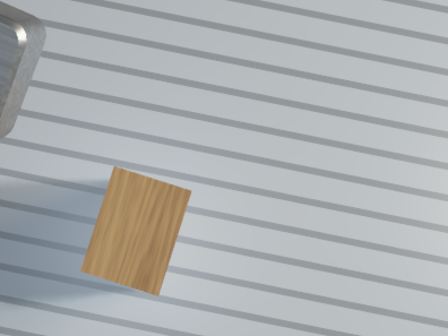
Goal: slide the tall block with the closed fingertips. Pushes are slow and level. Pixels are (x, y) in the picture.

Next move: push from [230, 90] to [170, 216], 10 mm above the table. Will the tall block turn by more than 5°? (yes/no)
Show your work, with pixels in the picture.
In the picture, it goes mostly down.
The center of mass is at [135, 232].
The push's line passes right of the center of mass.
Pushing down, right of the center of mass, turns it clockwise.
Answer: yes
